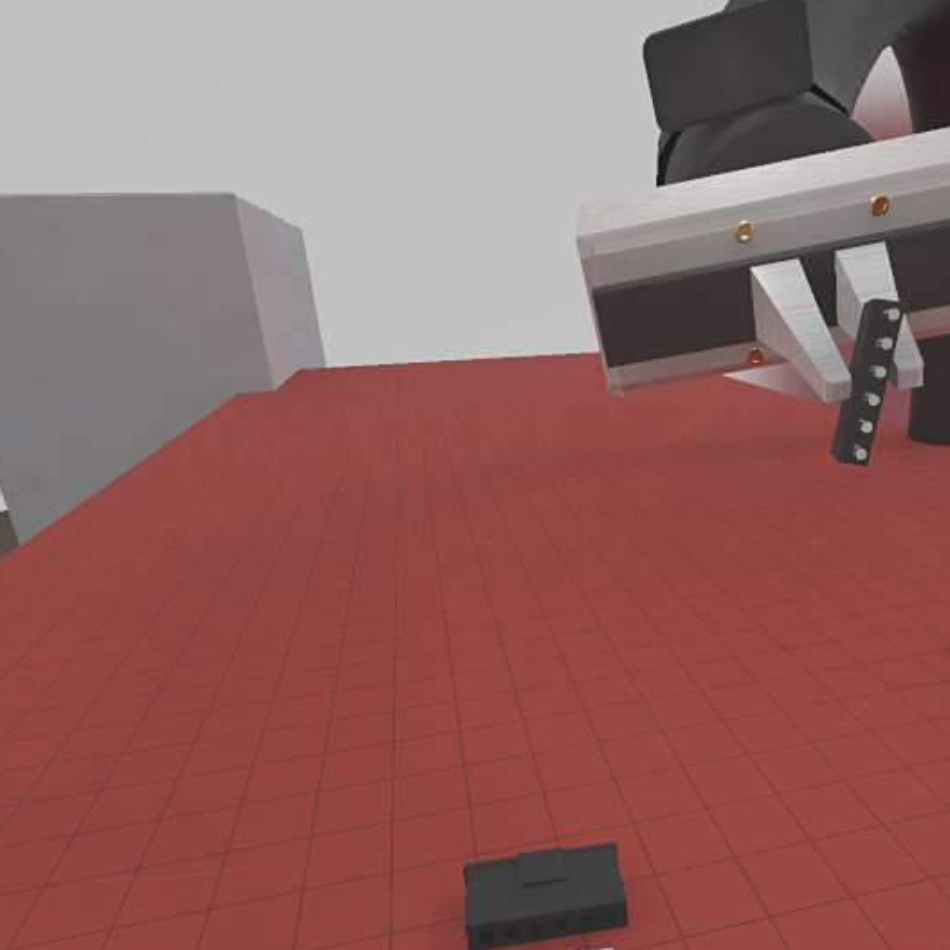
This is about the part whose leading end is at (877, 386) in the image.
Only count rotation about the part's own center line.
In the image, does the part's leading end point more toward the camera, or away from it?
Toward
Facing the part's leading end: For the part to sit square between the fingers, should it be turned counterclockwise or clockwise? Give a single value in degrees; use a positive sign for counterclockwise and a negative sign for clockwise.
+18
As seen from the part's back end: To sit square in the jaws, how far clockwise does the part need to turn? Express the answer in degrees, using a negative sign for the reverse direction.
+18
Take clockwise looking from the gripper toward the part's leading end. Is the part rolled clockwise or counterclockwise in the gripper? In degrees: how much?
Counterclockwise, 18 degrees
